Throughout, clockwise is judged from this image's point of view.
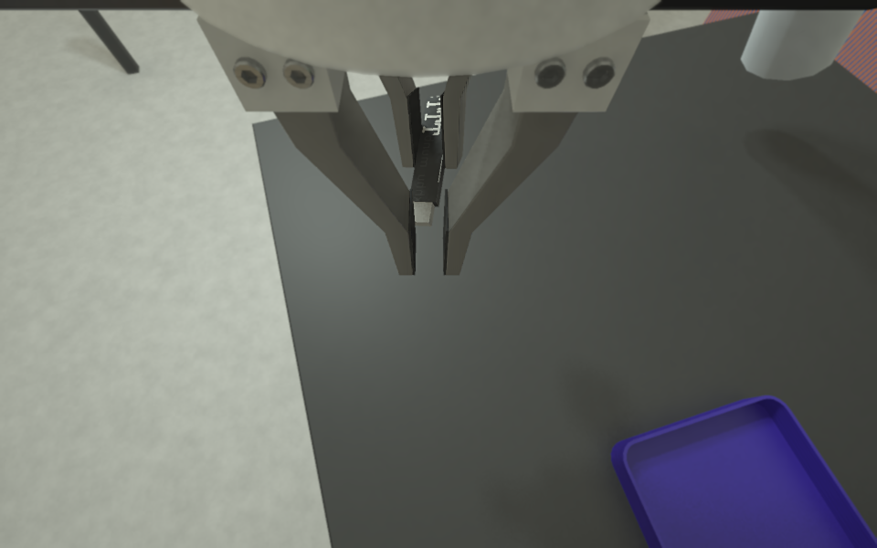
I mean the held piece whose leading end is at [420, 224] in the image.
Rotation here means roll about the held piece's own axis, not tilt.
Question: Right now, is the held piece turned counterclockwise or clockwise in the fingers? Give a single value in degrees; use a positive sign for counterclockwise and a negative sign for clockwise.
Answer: 4.8
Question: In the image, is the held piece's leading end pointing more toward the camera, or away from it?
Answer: Toward
